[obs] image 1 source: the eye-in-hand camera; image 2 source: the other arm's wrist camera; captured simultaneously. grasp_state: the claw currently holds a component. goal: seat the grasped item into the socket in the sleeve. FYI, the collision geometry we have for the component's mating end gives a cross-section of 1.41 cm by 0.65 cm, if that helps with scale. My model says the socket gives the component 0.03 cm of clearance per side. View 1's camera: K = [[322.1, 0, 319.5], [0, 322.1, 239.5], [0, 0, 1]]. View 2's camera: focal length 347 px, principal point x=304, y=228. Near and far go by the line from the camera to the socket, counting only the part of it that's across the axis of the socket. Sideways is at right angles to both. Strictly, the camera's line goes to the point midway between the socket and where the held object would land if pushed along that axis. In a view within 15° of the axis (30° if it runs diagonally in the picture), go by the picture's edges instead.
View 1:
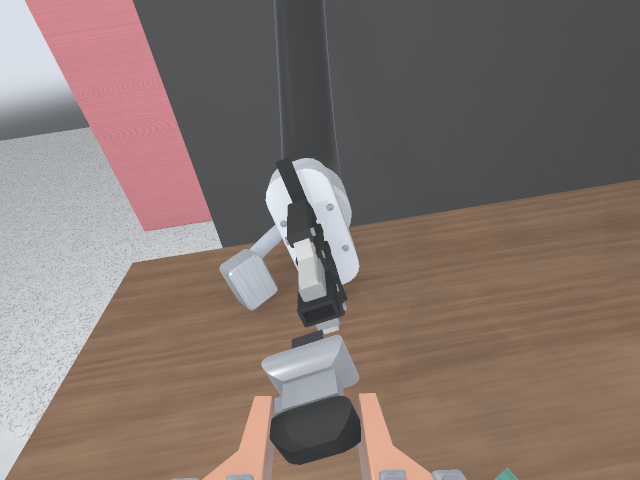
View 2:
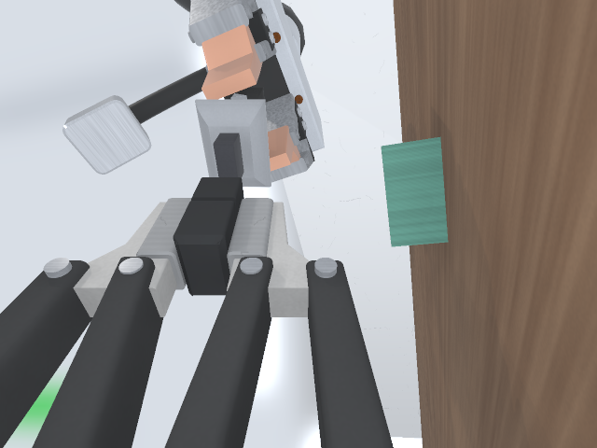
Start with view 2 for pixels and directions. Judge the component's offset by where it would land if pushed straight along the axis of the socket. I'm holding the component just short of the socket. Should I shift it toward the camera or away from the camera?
I should shift it away from the camera.

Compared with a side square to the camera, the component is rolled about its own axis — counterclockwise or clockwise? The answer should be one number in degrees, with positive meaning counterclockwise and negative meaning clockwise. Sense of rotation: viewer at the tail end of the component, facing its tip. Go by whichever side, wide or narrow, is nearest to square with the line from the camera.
-32

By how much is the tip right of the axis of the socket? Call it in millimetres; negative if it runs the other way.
-3.9

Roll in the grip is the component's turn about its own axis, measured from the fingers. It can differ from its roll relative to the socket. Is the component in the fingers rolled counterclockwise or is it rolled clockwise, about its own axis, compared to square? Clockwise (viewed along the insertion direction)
counterclockwise
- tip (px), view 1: x=309, y=339
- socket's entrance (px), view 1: x=319, y=314
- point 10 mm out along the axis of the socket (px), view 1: x=320, y=329
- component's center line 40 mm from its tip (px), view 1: x=316, y=430
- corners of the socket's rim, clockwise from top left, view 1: x=302, y=313, x=331, y=304, x=335, y=315, x=307, y=324
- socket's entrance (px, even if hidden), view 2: x=225, y=205
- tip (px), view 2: x=226, y=165
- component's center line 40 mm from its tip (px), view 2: x=247, y=124
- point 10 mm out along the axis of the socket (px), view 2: x=231, y=187
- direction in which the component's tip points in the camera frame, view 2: [-0.03, 0.58, -0.82]
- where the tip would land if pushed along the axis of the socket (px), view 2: x=215, y=192
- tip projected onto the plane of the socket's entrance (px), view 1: x=309, y=313
